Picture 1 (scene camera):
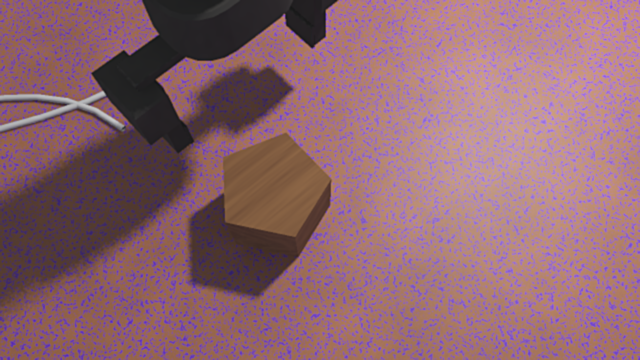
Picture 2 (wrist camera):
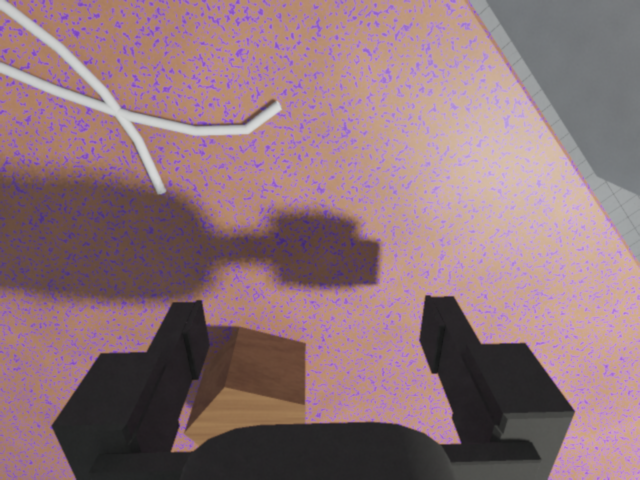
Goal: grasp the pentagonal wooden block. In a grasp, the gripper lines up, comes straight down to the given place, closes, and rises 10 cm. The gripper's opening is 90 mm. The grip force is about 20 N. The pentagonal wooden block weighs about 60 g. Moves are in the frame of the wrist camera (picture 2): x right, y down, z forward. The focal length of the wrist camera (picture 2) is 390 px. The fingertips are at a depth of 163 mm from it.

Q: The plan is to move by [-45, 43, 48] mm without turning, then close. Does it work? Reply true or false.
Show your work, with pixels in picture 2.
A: Open fingertips: [149, 383] and [316, 379]
Their height above the table: 12 mm
Way in: clear.
The fingers overlap it by 30 mm from their tips.
Width at the pads: 56 mm
Once gripped, the pads press on it head-on.
Weight: about 60 g
Center of mass: [256, 397], 4 mm horizontally from the middle of where it's gripped
The pads can hold that.
Answer: true
